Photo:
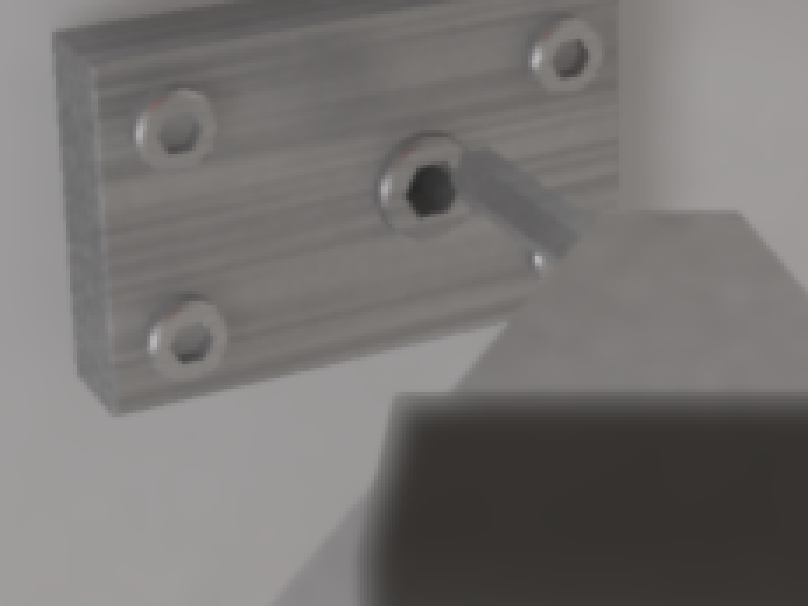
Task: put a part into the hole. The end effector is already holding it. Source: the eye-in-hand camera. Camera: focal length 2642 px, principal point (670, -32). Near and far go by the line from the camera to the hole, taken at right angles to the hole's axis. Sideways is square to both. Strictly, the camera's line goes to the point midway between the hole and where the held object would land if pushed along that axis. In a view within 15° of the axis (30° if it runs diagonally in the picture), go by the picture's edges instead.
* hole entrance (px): (433, 189)
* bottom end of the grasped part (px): (474, 173)
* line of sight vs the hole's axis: 33°
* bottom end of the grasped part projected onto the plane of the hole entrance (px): (420, 134)
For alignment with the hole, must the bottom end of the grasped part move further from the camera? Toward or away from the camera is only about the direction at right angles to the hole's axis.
yes
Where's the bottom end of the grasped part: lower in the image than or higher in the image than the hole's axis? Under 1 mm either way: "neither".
higher
